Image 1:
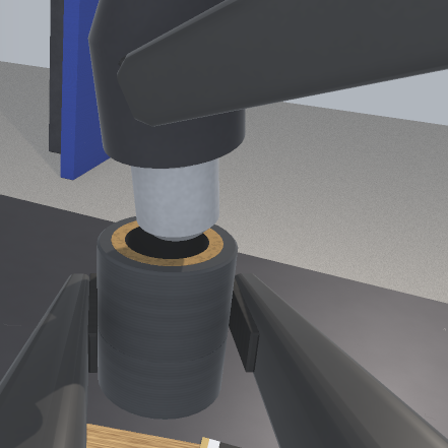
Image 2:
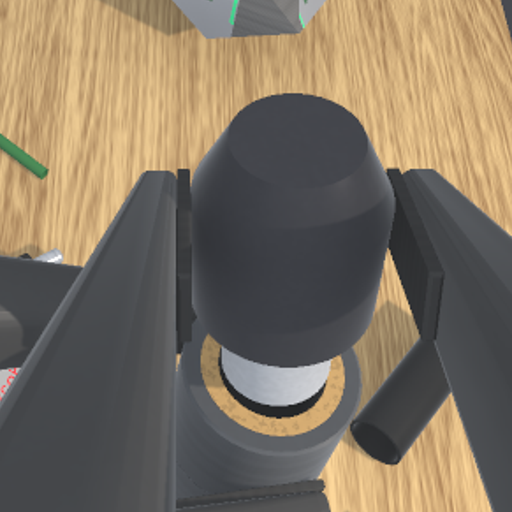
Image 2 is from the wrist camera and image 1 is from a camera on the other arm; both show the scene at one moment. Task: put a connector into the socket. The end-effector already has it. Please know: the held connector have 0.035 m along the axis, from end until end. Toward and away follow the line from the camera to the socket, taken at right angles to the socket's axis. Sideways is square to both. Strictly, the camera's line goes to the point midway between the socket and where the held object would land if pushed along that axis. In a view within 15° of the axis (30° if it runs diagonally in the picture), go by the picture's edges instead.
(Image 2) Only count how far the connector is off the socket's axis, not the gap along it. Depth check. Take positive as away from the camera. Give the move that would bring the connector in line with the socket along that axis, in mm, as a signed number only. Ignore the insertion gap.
+1.7

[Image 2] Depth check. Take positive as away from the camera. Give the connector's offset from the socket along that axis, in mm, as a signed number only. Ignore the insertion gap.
-1.7

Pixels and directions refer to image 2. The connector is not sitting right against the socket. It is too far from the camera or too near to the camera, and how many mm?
Too near to the camera, by 1.7 mm.

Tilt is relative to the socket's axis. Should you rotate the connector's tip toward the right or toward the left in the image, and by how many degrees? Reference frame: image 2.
Toward the left, 10°

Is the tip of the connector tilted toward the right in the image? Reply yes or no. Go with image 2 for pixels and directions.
yes

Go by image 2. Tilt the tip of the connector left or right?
Left

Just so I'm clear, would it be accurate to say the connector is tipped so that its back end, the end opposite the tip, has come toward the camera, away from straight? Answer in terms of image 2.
No

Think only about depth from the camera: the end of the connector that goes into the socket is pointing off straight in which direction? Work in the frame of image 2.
Toward the camera
